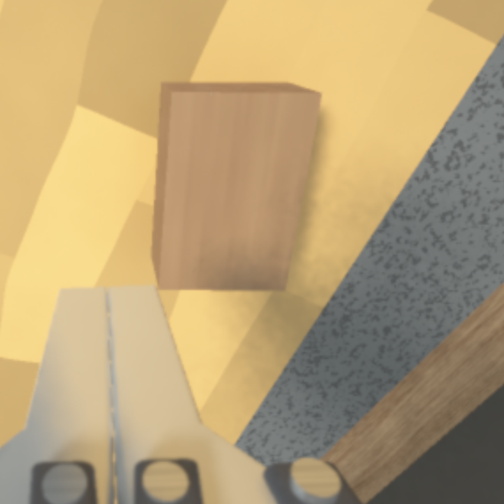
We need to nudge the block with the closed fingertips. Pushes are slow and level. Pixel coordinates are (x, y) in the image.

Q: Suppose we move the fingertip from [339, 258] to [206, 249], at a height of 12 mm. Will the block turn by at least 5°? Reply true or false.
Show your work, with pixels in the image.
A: In the image, it goes mostly left.
The center of mass is at [223, 187].
The push's line passes below the center of mass.
Pushing left, below the center of mass, turns it clockwise.
Answer: true
